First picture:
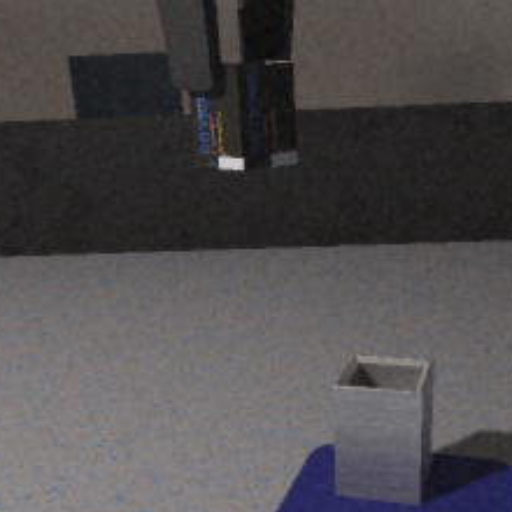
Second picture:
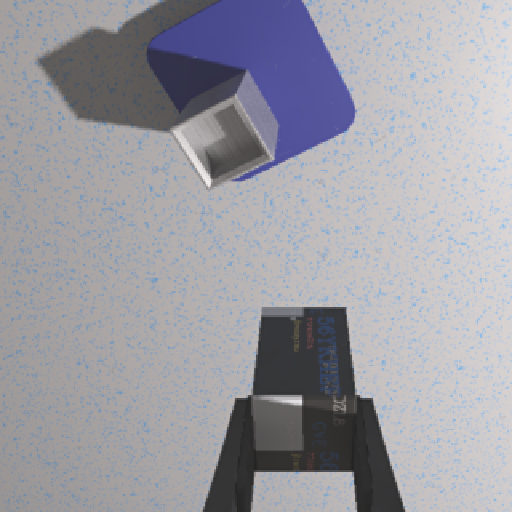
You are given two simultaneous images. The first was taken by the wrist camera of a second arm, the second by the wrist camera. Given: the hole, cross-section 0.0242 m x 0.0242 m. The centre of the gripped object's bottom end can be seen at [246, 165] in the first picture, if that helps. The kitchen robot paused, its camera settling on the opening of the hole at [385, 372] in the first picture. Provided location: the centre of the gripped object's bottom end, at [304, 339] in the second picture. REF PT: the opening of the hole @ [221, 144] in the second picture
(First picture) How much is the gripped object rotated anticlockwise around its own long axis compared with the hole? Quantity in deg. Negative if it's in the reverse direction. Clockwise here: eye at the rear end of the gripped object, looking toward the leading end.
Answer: -28
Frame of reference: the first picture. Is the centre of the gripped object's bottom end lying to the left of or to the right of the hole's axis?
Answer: Left
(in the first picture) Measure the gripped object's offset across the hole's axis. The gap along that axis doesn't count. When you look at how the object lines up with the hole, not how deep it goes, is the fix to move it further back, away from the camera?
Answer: Yes
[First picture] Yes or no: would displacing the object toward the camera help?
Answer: No
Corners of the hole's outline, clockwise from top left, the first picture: [359, 357], [424, 361], [414, 388], [344, 382]
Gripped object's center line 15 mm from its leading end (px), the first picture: [243, 115]
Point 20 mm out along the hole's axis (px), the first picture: [385, 318]
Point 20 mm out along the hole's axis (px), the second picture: [212, 164]
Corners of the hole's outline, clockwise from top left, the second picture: [179, 132], [232, 105], [263, 156], [211, 182]
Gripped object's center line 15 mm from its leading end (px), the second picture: [304, 383]
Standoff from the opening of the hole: 73.5 mm
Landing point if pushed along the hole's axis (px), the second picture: [304, 211]
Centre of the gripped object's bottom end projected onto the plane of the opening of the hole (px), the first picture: [261, 379]
